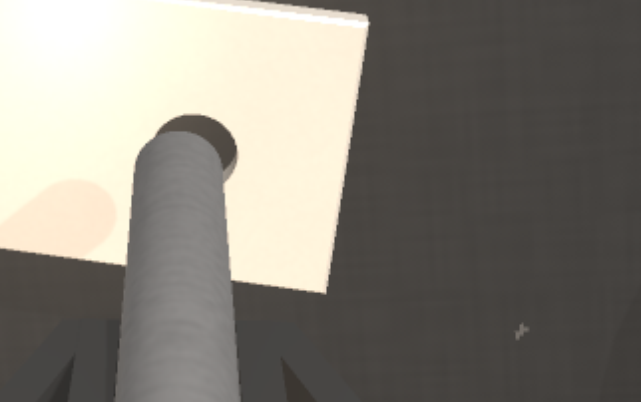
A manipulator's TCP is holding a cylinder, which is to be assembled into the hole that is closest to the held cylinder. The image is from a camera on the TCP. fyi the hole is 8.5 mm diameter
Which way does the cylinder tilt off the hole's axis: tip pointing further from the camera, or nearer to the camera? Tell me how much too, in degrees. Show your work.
Tip at x=178, y=171
20 mm back along its center line: x=177, y=325
If it were straight, that would be at x=162, y=330
The difference has a component of 6.0 px nearer to the camera
At about 12.25 px/mm, that's 6.0 / 12.25 = 0.5 mm
Its tail end leans asin(0.5 / 20) = 1° that way, so its tip points further from the camera
So: further, 1°

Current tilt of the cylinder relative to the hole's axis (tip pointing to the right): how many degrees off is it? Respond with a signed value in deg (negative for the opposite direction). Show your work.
Tip at x=178, y=171
20 mm back along its center line: x=177, y=325
If it were straight, that would be at x=162, y=330
The difference has a component of 15.1 px to the right
At about 14.15 px/mm, that's 15.1 / 14.15 = 1.1 mm
Its tail end leans asin(1.1 / 20) = 3° that way, so its tip points to the left
So: -3

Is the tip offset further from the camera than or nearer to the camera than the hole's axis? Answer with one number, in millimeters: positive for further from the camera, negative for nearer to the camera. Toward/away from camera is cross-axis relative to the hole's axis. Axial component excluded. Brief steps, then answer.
Tip at x=178, y=171, hole at x=194, y=153
Gap along the axis ≈ 6.8 mm
Pushed straight in, it lands at x=182, y=132
Its miss has a component of 20.0 px nearer to the camera
Scale that way ≈ 9.29 px/mm
Offset = 20.0 / 9.29 = 2.2 mm
So: -2.2

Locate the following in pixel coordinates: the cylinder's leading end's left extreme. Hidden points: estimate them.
x=134, y=168

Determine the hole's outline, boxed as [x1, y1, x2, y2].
[151, 114, 237, 192]

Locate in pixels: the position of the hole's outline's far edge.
x=190, y=192

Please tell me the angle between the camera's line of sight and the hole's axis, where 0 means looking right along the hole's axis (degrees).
31°
